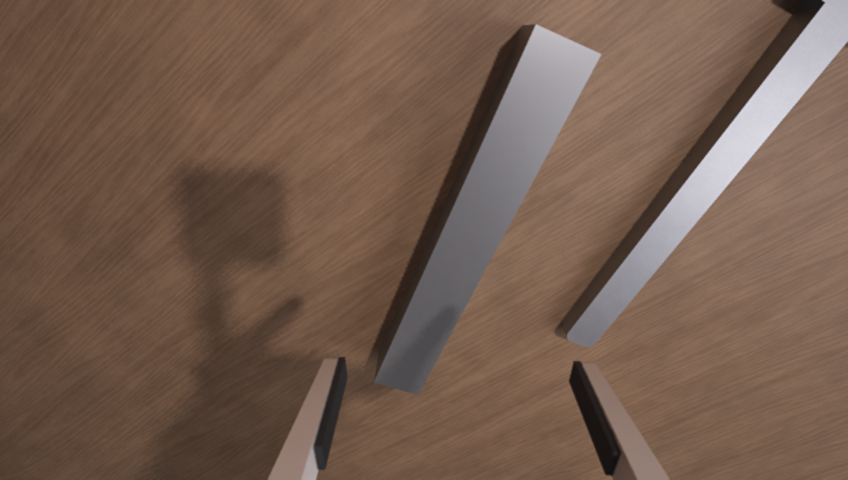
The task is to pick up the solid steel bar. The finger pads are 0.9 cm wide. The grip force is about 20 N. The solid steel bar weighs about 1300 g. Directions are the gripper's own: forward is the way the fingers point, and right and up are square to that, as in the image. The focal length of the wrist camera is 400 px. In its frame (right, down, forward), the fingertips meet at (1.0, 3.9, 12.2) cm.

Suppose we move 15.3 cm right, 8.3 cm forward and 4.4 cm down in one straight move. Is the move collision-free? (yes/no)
yes

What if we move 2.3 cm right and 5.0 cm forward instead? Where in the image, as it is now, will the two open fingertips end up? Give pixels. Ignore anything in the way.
(423, 278) and (588, 280)

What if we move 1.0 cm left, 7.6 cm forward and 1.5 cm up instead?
(353, 218) and (502, 220)

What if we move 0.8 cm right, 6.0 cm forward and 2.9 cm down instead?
(392, 318) and (537, 320)

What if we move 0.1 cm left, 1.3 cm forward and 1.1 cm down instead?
(354, 362) and (551, 365)

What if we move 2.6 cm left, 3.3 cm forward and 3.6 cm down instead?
(308, 370) and (469, 373)

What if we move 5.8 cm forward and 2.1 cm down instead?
(374, 307) and (523, 309)

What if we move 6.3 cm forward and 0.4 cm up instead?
(373, 252) and (527, 254)

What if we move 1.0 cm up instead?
(344, 341) and (576, 345)
